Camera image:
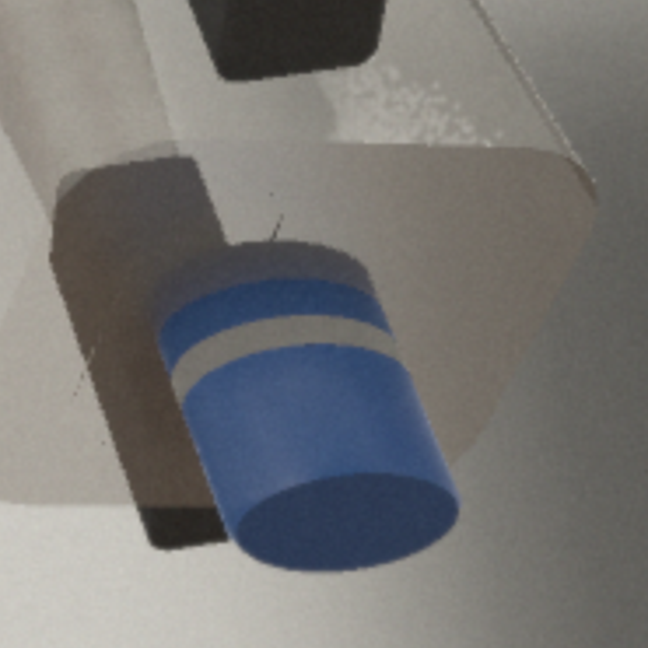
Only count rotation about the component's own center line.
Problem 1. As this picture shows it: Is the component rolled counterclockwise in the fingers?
no
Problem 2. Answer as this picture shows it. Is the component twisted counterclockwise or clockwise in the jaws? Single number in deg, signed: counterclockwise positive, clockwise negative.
-13
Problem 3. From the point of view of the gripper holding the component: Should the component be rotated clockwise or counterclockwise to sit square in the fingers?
clockwise
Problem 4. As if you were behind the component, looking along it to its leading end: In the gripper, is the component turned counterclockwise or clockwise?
counterclockwise
